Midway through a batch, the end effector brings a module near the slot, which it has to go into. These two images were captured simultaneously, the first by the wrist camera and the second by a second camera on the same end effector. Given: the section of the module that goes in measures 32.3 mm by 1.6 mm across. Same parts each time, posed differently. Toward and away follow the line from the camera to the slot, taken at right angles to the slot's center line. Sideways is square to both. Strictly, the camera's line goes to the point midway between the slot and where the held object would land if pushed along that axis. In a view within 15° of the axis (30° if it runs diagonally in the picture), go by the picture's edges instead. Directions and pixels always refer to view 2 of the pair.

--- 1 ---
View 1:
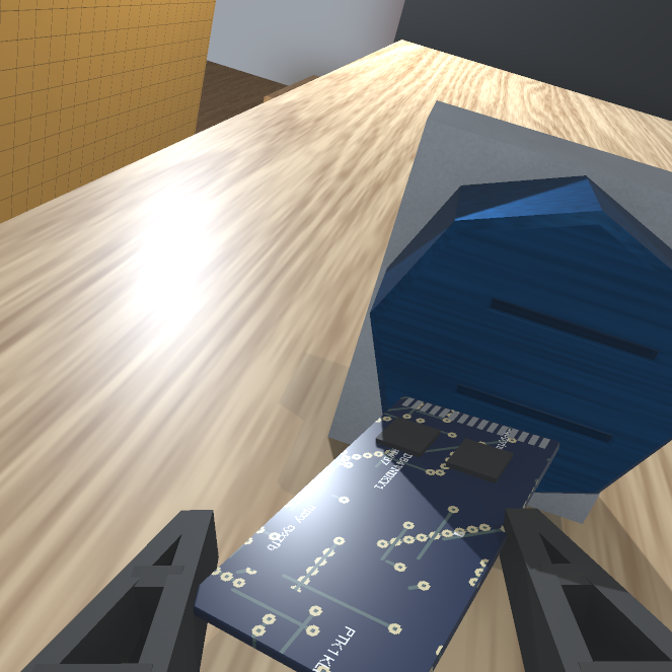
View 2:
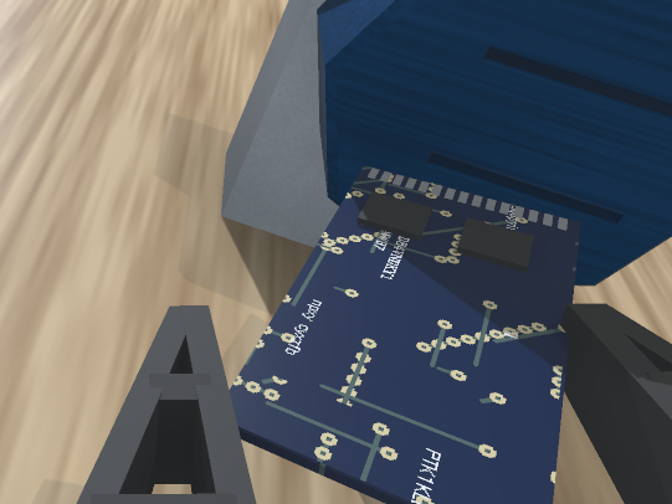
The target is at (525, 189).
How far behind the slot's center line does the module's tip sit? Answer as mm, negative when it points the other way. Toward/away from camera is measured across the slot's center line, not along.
-7
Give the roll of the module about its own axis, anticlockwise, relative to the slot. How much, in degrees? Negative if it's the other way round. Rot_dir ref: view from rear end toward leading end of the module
15
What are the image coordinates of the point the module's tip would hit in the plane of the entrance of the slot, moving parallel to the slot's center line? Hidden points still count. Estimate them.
(456, 171)
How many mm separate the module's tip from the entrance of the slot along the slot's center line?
7 mm

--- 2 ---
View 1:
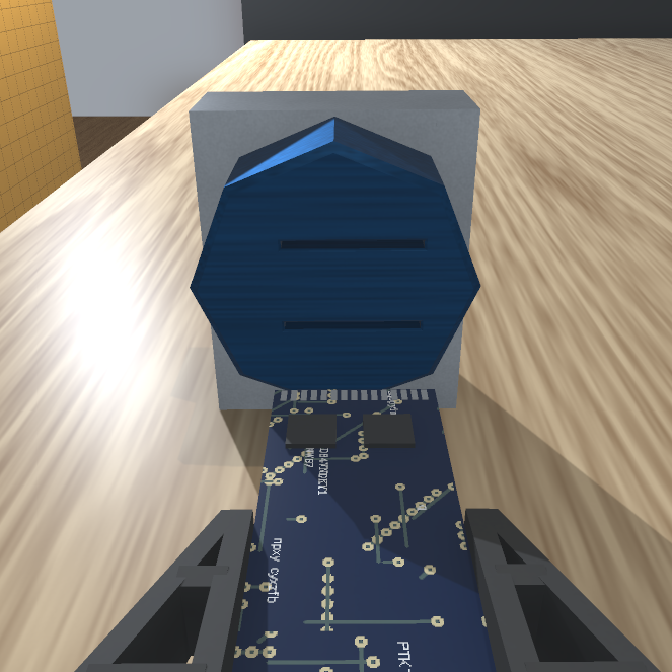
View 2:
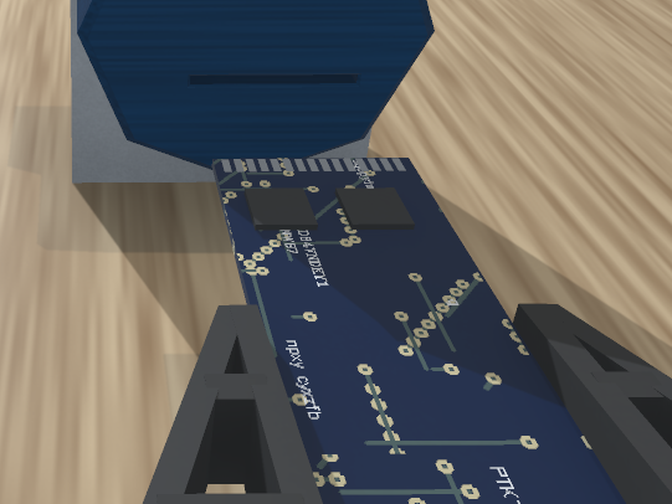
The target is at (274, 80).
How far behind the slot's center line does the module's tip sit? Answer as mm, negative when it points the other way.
0
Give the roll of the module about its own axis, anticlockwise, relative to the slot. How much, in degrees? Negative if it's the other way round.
0
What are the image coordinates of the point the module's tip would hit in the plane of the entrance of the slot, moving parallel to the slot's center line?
(274, 80)
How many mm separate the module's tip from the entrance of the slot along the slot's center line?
28 mm

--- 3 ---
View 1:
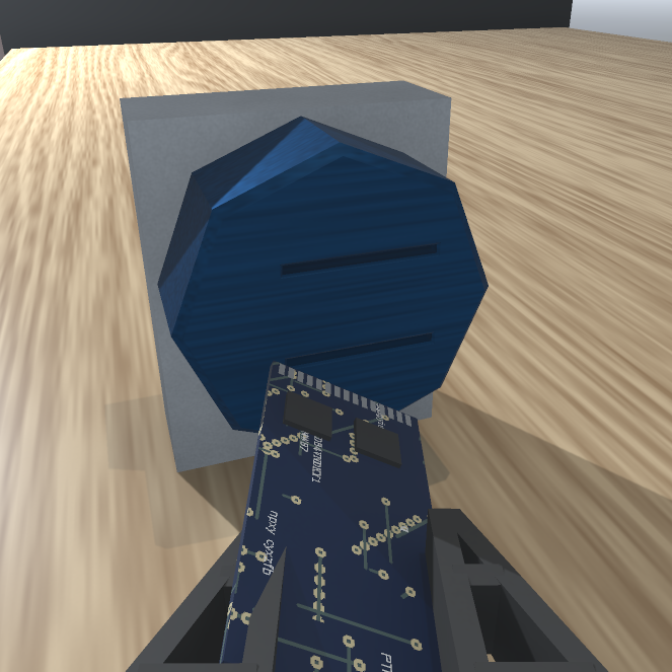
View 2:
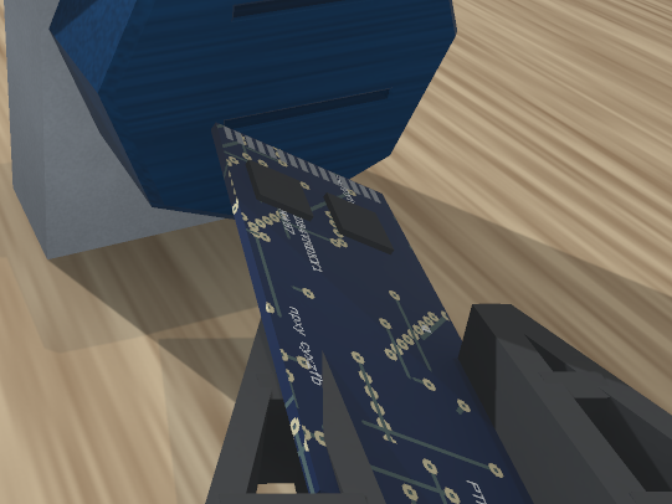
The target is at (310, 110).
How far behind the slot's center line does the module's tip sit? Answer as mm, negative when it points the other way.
-1
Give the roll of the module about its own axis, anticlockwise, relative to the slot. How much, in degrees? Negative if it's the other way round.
-26
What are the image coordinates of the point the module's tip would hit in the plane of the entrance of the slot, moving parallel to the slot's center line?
(275, 140)
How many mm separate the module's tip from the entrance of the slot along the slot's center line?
7 mm

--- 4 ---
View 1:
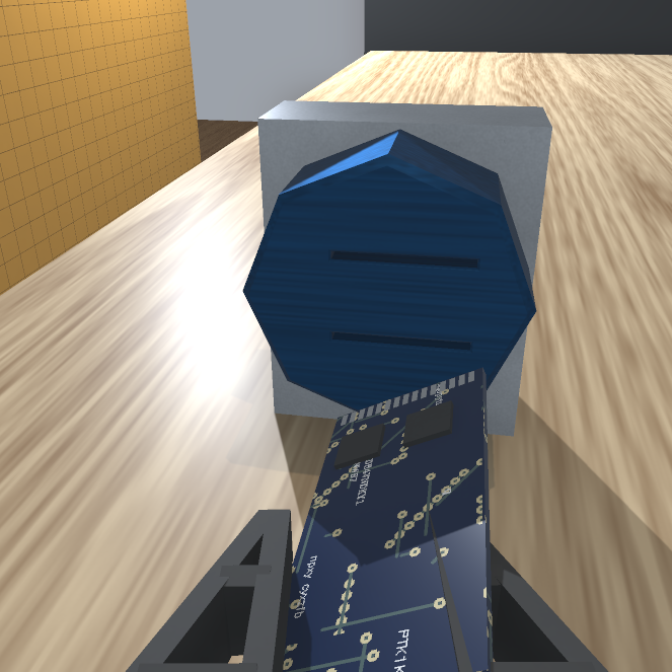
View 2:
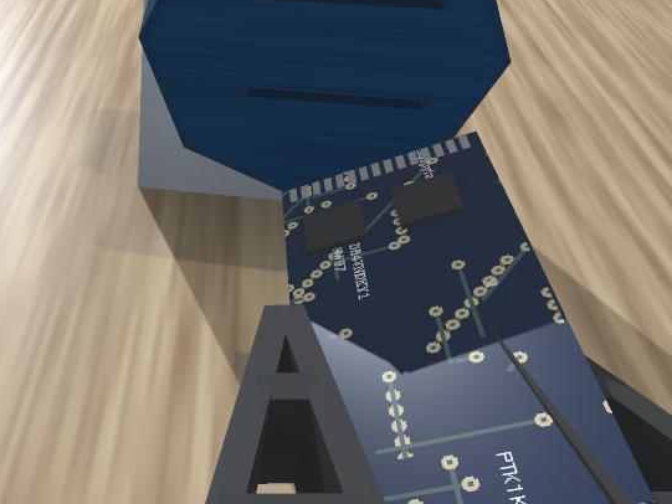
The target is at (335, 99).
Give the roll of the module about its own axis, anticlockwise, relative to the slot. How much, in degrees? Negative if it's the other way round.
28
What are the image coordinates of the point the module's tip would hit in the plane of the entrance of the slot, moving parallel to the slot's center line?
(358, 96)
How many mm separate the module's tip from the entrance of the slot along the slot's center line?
24 mm
